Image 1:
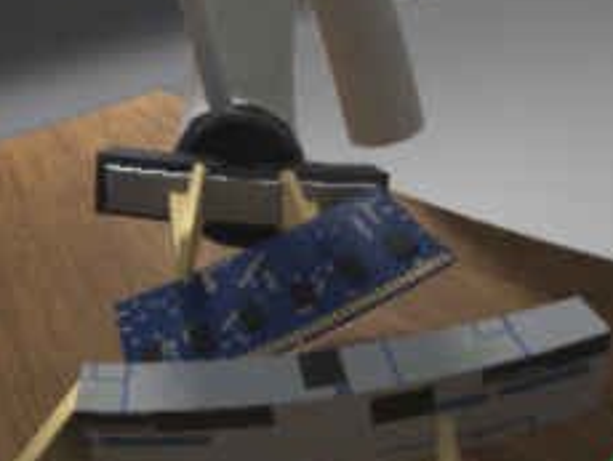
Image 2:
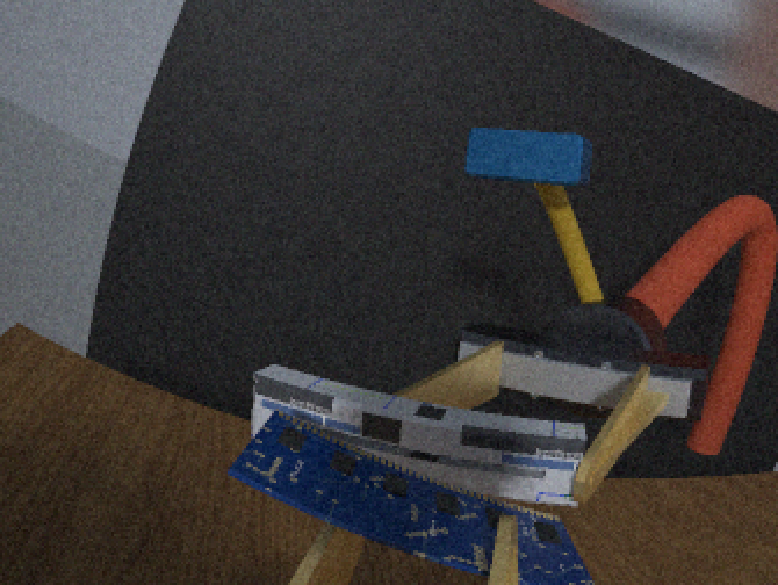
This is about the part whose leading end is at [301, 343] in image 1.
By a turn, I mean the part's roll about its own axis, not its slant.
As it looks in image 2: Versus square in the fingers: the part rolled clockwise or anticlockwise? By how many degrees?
Clockwise, 24.6°
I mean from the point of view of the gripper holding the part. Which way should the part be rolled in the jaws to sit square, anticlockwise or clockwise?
Anticlockwise
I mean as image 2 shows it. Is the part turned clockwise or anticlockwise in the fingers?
Clockwise
